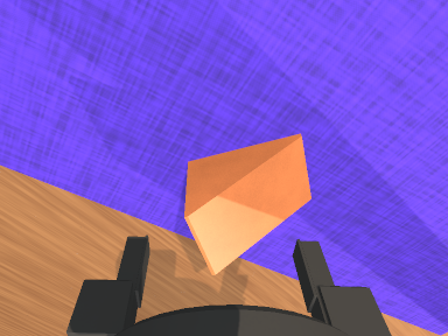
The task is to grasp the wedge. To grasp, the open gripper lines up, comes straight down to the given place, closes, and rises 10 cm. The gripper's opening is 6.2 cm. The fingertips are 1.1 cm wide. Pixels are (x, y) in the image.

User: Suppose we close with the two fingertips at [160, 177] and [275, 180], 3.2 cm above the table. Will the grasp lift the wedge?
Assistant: No.
